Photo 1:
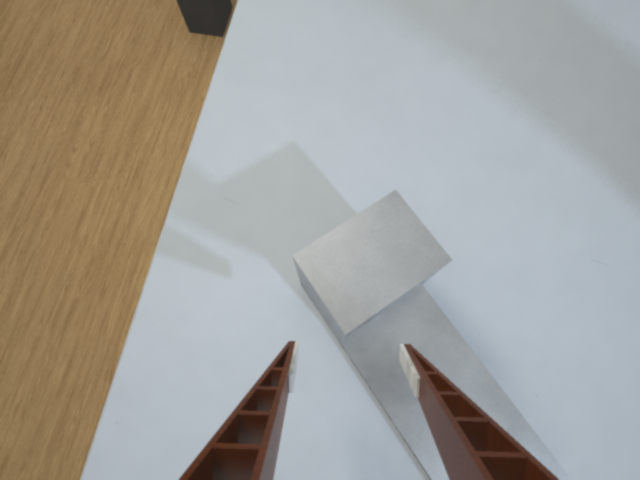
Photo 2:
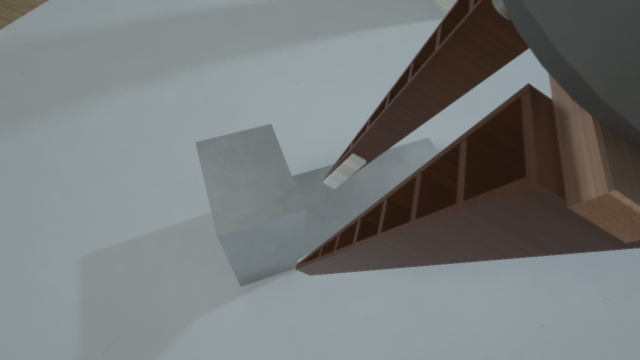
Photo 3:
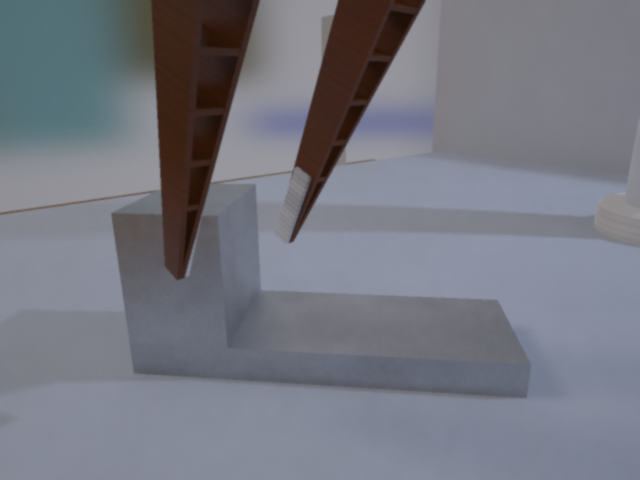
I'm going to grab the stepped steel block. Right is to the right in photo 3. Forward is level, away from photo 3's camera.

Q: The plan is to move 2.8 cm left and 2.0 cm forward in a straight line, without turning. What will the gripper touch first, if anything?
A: The stepped steel block
